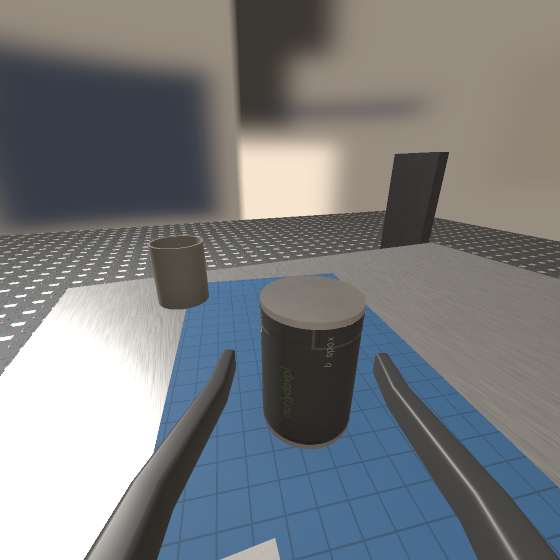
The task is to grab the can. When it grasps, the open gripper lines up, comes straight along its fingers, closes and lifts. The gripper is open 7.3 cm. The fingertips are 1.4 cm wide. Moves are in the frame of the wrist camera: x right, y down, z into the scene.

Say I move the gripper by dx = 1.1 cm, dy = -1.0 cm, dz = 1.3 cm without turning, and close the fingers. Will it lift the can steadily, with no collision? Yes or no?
No
